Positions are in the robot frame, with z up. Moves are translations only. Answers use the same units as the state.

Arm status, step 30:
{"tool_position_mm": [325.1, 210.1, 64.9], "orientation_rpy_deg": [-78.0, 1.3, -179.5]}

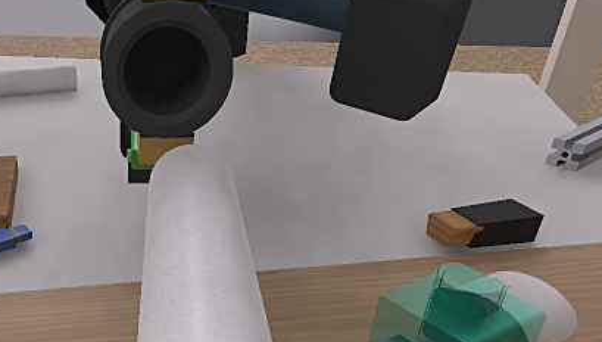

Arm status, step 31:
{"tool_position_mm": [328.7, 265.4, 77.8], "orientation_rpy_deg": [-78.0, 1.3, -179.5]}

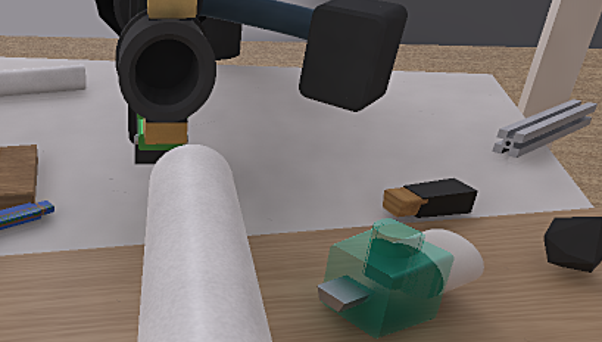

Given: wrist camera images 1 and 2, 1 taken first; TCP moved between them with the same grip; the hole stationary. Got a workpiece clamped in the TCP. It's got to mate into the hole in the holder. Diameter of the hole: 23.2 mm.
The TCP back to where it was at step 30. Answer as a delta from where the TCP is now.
[-3.6, -55.3, -12.9]

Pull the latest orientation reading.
[-78.0, 1.3, -179.5]
